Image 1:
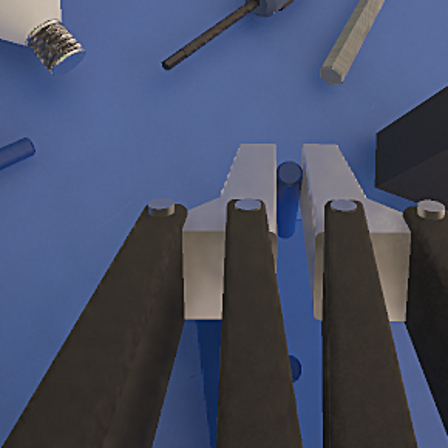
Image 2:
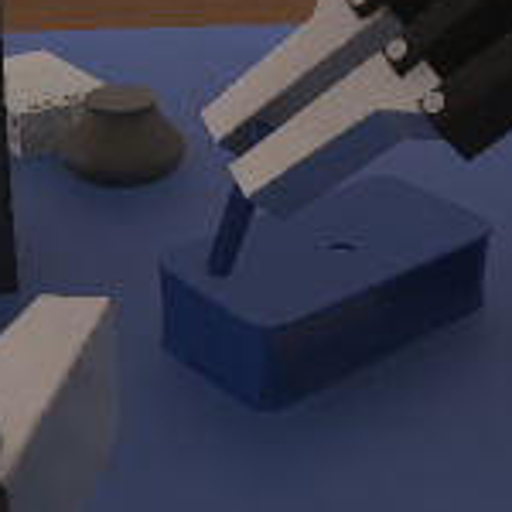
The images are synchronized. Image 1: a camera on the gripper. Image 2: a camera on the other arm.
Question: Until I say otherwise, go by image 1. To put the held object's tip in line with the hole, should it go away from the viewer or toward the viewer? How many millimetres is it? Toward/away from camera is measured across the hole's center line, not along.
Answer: 8.7 mm toward

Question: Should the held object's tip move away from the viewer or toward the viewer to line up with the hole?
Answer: toward

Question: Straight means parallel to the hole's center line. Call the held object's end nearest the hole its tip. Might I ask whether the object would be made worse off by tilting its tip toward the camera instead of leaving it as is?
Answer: No

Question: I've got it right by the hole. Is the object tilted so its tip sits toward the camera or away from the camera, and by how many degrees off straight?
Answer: Tip away from the camera, 25°
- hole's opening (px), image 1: [291, 368]
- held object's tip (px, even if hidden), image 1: [284, 228]
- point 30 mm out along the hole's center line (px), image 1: [347, 362]
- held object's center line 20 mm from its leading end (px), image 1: [286, 209]
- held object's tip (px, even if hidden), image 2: [218, 269]
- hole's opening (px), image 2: [342, 249]
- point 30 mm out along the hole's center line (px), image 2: [348, 144]
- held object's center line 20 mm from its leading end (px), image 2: [236, 217]
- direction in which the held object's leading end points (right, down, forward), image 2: [-0.28, 0.66, 0.70]
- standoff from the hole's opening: 5.9 mm
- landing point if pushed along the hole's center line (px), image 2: [218, 289]
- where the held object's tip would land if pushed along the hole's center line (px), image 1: [276, 233]

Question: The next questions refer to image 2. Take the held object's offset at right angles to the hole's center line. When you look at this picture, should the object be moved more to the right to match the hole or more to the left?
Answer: right

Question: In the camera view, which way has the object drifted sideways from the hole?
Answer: To the left
